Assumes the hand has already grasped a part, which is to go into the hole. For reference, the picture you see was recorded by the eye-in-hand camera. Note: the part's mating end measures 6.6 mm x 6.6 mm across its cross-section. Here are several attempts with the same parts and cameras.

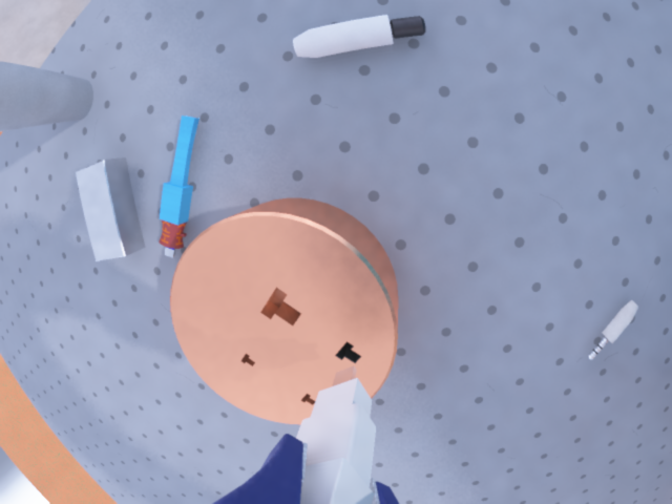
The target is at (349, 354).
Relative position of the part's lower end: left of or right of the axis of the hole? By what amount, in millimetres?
1.9 mm right

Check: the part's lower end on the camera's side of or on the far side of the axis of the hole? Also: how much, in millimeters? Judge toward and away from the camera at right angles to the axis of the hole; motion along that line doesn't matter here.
2.8 mm to the camera's side

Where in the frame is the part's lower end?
(349, 376)

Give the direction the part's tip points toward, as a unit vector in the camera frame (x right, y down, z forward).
[0.18, -0.27, 0.95]

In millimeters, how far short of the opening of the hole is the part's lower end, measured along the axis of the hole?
17.0 mm

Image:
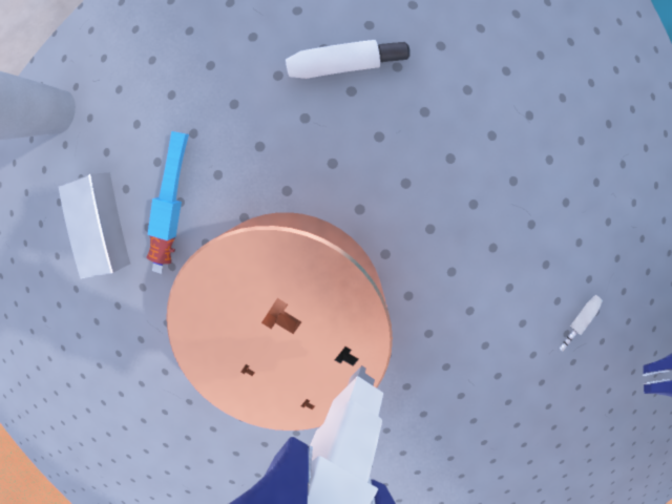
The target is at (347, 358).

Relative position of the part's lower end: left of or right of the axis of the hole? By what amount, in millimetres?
5.6 mm right

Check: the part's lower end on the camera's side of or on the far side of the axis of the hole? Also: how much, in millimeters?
7.6 mm to the camera's side

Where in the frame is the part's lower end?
(364, 376)

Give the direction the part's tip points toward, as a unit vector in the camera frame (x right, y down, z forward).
[0.27, -0.30, 0.92]

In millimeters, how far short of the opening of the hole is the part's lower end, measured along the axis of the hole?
24.7 mm

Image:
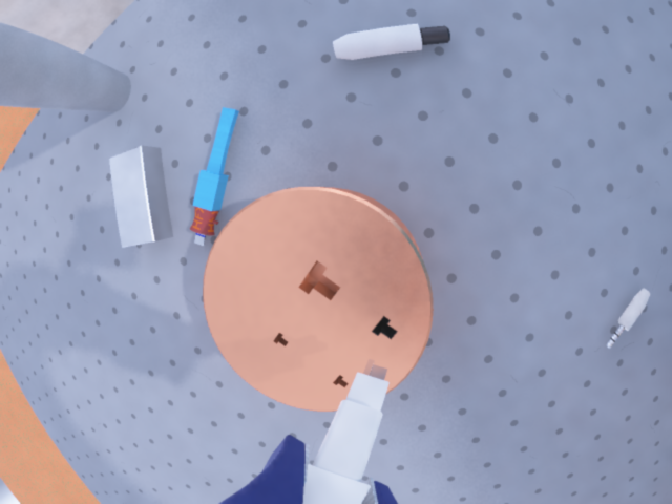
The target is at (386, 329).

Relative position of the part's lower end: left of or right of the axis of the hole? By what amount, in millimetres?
1.5 mm left

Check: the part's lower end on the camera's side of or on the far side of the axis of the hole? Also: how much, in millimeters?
3.6 mm to the far side

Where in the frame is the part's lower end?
(376, 368)

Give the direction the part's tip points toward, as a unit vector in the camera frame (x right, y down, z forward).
[0.33, -0.40, 0.86]

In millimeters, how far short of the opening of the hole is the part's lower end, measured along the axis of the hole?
24.5 mm

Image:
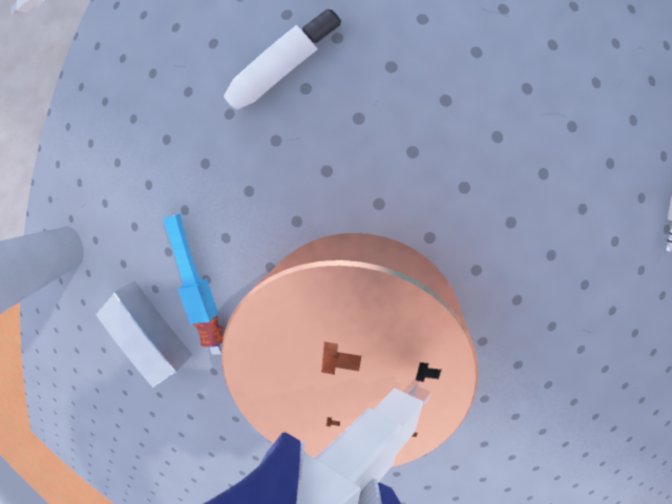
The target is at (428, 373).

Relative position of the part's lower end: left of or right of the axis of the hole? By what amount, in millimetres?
2.9 mm left

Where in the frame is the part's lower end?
(421, 391)

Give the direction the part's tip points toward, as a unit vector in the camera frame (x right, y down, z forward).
[0.63, -0.26, 0.73]

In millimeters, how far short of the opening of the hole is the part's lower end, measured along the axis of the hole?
9.7 mm

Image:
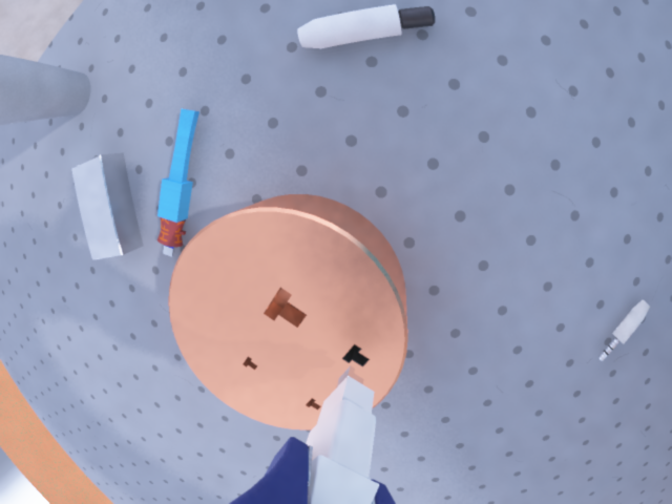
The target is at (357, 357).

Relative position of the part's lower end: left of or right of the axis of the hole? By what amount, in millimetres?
0.0 mm

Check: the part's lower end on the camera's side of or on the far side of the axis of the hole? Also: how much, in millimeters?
0.0 mm

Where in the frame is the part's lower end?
(353, 376)

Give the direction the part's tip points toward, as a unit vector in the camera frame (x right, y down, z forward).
[0.18, -0.28, 0.94]

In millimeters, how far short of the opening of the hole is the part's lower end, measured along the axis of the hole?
11.7 mm

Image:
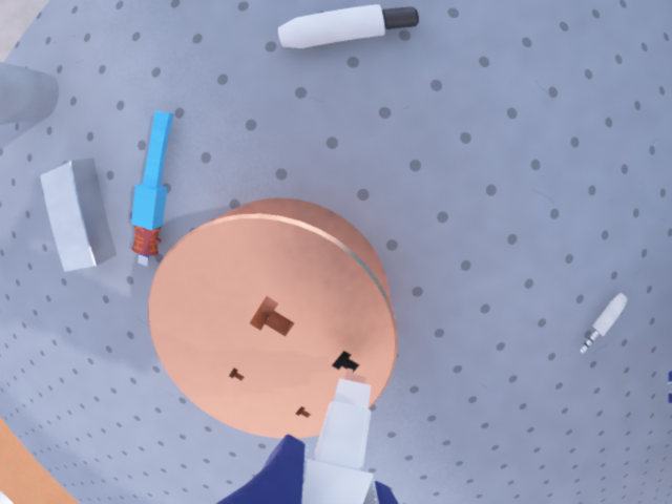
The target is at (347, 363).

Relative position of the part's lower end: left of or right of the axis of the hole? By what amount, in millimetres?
3.0 mm right

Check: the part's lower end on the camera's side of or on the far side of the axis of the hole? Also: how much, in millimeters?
0.7 mm to the camera's side

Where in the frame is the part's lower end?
(355, 378)

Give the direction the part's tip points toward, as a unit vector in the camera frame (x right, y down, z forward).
[0.18, -0.28, 0.94]

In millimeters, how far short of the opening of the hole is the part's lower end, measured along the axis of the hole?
9.2 mm

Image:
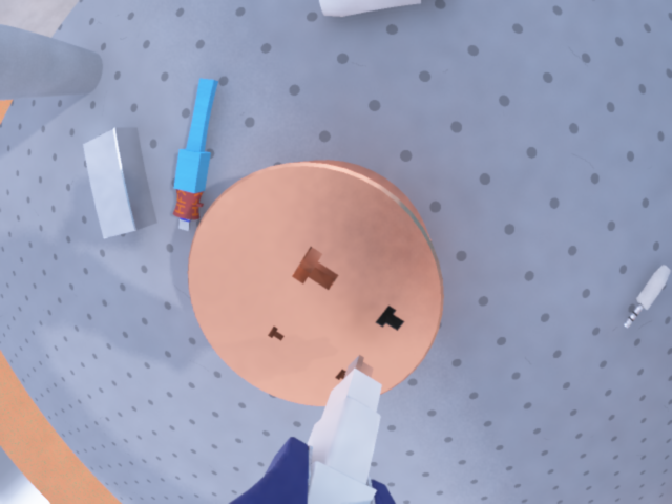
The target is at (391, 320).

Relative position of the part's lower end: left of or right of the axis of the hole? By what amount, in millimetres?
7.7 mm left

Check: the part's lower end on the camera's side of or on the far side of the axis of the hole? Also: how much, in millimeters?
10.2 mm to the far side

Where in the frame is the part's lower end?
(362, 365)

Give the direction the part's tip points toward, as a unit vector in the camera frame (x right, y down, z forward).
[0.25, -0.40, 0.88]

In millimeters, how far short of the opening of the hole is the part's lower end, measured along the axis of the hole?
13.6 mm

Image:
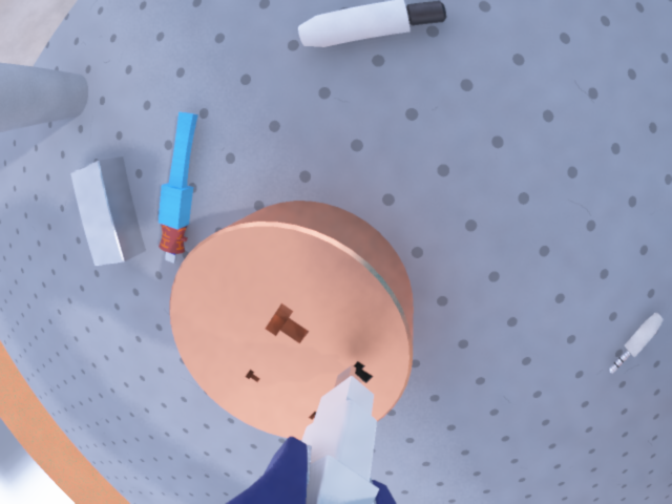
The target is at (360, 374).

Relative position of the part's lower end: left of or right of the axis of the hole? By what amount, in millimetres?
2.6 mm left

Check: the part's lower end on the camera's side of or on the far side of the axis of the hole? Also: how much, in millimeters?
3.6 mm to the camera's side

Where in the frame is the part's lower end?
(351, 375)

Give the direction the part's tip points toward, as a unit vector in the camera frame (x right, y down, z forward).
[0.18, -0.28, 0.94]

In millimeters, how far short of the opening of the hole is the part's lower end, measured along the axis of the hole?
6.6 mm
